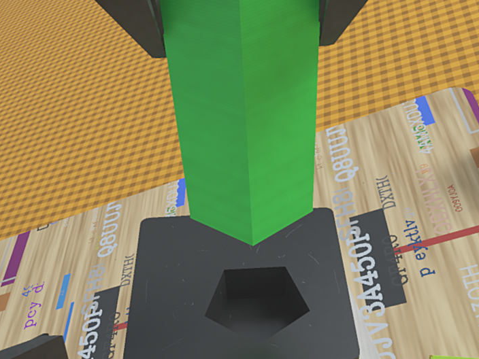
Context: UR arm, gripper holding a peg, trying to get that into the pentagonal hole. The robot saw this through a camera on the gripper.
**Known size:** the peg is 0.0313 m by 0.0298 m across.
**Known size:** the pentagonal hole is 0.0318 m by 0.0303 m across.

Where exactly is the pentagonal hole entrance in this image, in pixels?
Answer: (256, 300)

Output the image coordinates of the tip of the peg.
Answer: (250, 201)

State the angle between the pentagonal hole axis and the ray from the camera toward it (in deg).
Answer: 40

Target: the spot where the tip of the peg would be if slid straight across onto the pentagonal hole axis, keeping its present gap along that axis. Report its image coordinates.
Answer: (250, 201)

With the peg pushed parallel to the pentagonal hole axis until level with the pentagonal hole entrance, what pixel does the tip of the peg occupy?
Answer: (256, 300)
